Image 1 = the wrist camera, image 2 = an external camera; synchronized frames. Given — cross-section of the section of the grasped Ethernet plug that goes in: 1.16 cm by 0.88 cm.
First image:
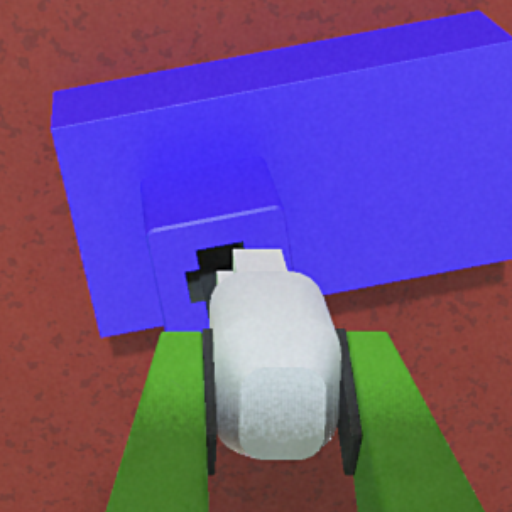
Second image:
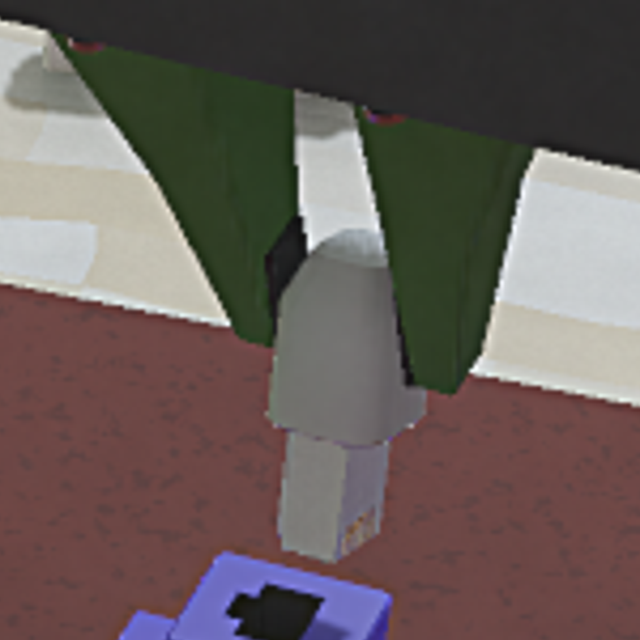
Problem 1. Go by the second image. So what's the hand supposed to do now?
Swing the grasped Ethernet plug's back end 9 degrees to the near side, pivoting on its tip. Twist it 10 degrees counterclockwise, as seen from its back end. Shift the grasped Ethernet plug 4 mm left and 3 mm to the near side. Then push it straight in.
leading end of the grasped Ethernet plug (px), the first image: (256, 287)
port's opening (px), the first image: (225, 280)
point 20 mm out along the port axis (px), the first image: (244, 357)
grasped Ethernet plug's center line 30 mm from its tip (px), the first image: (277, 390)
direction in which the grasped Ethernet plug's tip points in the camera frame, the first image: [0.00, -0.24, 0.97]
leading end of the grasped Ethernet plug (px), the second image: (330, 541)
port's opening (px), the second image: (279, 616)
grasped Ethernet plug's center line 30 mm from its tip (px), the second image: (360, 292)
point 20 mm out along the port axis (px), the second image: (299, 465)
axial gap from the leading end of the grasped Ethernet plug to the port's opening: 9 mm
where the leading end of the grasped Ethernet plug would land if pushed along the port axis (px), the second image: (320, 609)
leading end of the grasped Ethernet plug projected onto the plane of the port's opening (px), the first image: (247, 255)
